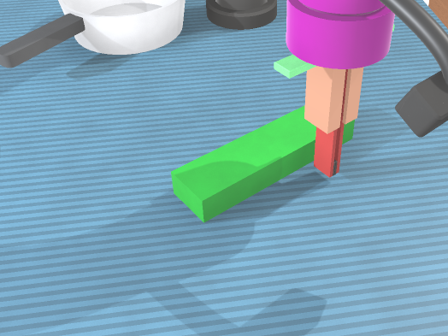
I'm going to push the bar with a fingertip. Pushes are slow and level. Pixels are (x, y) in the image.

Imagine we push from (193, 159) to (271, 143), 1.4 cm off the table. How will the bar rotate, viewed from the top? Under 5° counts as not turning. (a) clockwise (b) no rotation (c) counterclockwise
b
